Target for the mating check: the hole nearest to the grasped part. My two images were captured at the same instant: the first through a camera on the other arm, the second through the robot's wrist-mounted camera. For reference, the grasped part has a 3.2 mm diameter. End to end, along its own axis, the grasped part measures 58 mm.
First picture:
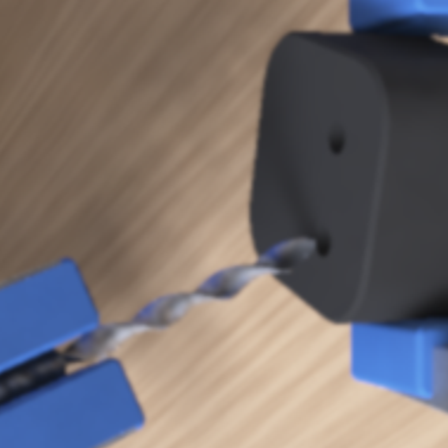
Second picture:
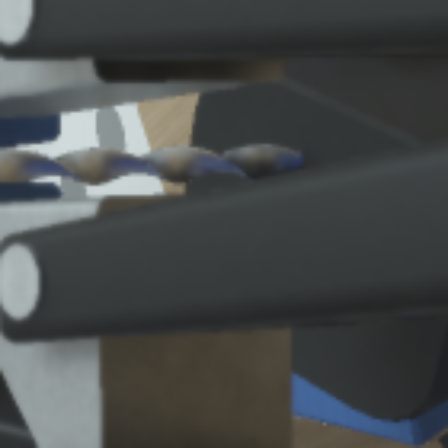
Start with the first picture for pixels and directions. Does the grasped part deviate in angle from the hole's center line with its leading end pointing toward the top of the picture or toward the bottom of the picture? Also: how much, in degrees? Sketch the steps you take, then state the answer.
Leading end at [309, 246]
30 mm back along its center line: [73, 354]
If it were straight, that would be at [38, 255]
The difference has a component of 99.3 px toward the bottom of the picture
At about 10.21 px/mm, that's 99.3 / 10.21 = 9.7 mm
Its back end leans asin(9.7 / 30) = 19° that way, so its leading end points toward the top of the picture
Answer: Up, 19°
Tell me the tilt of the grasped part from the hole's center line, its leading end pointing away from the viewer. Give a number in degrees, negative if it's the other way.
9
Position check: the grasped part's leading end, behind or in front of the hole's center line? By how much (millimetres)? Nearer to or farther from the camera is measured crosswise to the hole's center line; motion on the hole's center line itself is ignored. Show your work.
The first picture: leading end at [309, 246], hole at [322, 241]
The second picture: leading end at [291, 162], hole at [271, 163]
Let g be the gap along the axis, d the offset away from the first picture's camera, and s the offset downward in the first picture
s ≈ 0.5 mm
In the first picture it looks 1.5 mm out along the axis: 0.88 g + 0.47 d = 1.5
In the second picture it looks -1.4 mm out along the axis: 0.74 g - 0.6 d - 0.31 s = -1.4
Solving: g = 0.4 mm, d = 2.5 mm
Answer: Behind, 2.5 mm
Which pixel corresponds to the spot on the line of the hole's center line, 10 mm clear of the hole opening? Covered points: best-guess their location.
[236, 243]
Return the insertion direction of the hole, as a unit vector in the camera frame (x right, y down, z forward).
[0.95, -0.02, 0.32]
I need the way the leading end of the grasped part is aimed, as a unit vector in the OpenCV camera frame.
[0.83, -0.34, 0.45]
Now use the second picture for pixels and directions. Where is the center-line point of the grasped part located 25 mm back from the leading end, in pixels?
[31, 168]
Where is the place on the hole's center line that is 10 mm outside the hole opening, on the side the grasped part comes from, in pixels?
[185, 205]
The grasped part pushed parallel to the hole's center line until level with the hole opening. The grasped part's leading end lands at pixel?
[294, 161]
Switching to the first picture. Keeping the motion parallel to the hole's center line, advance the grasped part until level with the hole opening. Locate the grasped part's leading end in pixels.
[311, 246]
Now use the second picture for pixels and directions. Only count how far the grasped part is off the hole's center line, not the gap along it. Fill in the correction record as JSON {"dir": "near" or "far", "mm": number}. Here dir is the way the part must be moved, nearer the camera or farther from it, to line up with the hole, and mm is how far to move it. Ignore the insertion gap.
{"dir": "far", "mm": 2.4}
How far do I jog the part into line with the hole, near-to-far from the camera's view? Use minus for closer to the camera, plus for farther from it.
+2.4 mm
